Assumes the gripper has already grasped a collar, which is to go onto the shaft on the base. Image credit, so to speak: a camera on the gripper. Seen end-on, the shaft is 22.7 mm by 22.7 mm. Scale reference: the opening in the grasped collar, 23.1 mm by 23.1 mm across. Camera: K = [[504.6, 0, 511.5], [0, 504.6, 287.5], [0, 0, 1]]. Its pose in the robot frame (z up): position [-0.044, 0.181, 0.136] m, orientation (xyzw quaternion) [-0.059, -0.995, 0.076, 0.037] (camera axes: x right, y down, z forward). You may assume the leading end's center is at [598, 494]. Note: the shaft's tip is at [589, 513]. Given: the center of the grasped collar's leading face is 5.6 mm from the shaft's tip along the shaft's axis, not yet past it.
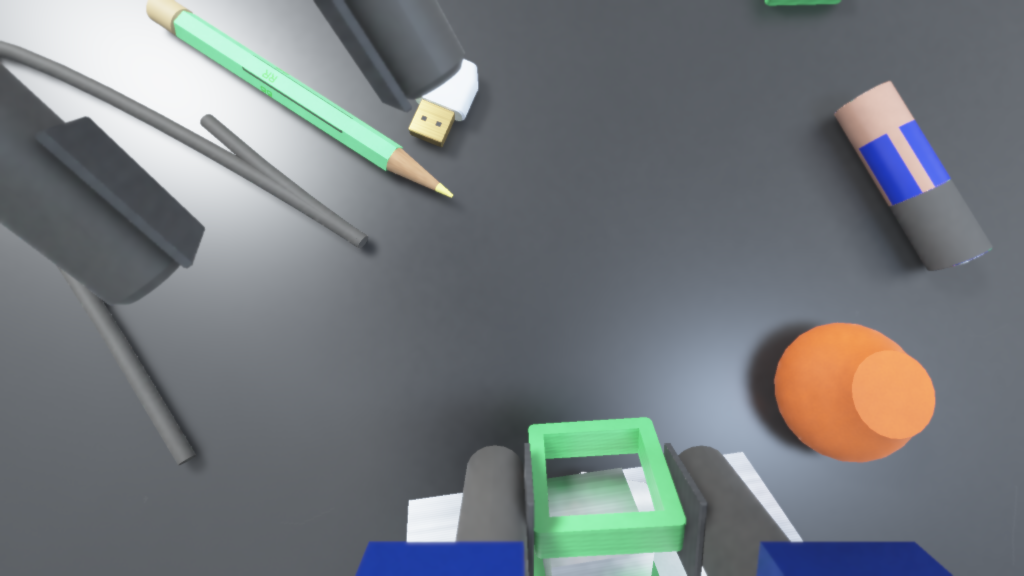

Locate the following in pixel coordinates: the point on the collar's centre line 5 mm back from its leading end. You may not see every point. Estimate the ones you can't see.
[598, 479]
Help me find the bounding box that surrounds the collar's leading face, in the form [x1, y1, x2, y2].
[530, 441, 684, 559]
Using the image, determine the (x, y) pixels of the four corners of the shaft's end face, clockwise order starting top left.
[533, 480], [621, 467], [654, 551], [551, 567]
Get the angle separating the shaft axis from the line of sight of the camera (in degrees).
36.0°
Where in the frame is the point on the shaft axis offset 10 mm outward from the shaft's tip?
[590, 484]
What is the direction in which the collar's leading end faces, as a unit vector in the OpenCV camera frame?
[0.09, 0.88, 0.47]
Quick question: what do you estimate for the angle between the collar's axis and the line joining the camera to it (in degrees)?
39.8°
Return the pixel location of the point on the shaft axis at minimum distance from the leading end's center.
[590, 497]
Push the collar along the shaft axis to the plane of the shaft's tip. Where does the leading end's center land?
[597, 510]
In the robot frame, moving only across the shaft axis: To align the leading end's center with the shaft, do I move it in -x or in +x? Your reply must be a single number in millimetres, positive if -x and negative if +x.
-2
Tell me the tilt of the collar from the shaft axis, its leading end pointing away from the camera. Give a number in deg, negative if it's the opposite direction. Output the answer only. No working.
-1.9
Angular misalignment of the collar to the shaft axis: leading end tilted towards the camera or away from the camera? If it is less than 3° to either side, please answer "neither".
neither
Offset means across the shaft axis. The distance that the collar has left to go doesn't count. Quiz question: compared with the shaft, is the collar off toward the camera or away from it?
Away from it
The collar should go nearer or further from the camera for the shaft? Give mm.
Nearer, 1 mm.
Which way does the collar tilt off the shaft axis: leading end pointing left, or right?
right
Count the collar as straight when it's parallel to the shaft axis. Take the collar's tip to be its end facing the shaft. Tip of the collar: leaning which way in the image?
Right
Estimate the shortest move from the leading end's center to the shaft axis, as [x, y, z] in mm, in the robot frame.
[2.0, 0.3, 0.4]
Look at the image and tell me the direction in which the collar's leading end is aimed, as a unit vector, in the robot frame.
[-0.02, 0.81, -0.59]
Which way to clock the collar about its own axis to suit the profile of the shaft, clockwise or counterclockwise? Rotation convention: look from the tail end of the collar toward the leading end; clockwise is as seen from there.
counterclockwise
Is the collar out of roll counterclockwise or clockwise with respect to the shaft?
clockwise
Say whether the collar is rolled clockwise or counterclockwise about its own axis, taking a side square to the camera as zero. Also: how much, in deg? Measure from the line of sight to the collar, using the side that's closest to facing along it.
counterclockwise, 8.1°
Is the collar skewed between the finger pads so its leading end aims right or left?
right
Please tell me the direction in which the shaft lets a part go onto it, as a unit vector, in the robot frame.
[0.00, 0.78, -0.62]
